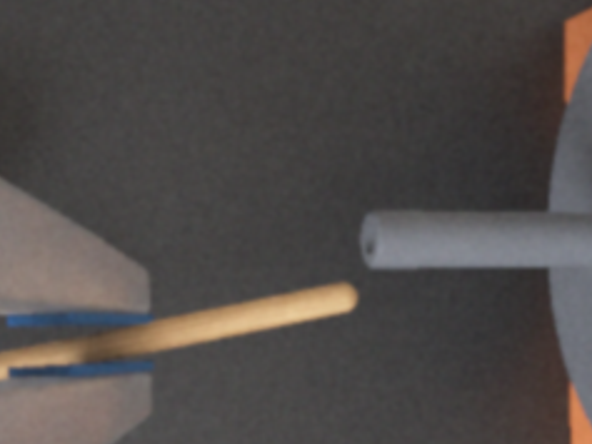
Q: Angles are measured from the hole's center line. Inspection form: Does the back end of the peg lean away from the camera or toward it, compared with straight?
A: The back end leans 7° away from the camera.
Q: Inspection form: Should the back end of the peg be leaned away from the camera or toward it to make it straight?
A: The back end should be leaned 7° toward the camera.
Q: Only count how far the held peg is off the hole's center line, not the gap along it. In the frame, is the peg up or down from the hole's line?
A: It's down from the line in the frame.
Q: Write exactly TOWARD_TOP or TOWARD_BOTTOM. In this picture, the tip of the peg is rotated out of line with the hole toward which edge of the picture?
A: TOWARD_TOP
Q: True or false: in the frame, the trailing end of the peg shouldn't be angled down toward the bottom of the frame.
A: True
